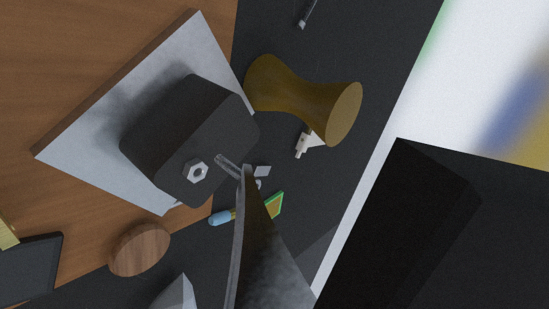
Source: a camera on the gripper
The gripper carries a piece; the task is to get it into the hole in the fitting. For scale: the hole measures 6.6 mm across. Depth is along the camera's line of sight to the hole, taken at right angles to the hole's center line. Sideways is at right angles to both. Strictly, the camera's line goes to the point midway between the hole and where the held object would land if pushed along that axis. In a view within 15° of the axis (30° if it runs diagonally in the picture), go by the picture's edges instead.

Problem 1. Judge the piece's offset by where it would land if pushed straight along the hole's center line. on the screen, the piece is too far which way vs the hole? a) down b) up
b
